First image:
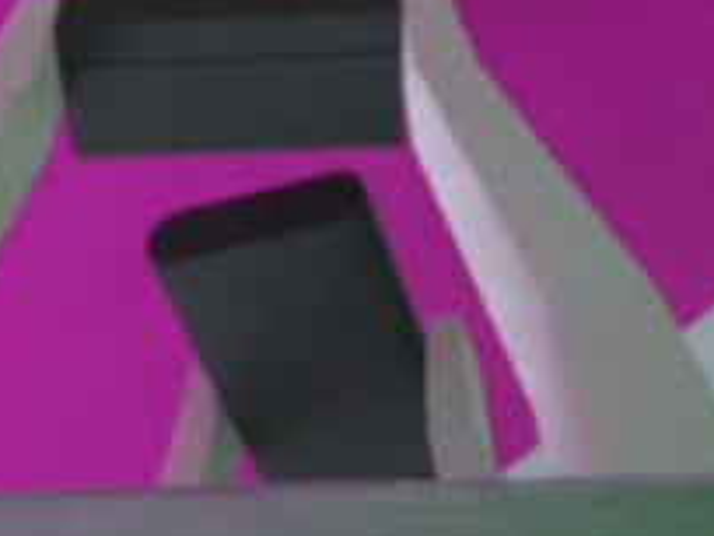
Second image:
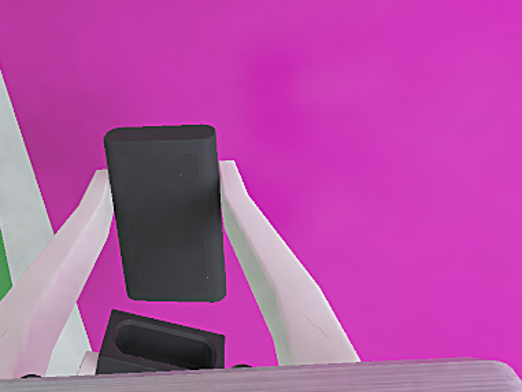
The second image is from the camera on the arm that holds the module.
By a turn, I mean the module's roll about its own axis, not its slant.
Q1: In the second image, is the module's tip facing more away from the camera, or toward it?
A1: Away
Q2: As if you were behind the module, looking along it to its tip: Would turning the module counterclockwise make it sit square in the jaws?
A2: Yes
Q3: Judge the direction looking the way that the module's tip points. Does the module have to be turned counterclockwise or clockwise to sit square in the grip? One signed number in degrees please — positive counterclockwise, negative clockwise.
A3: +5.8
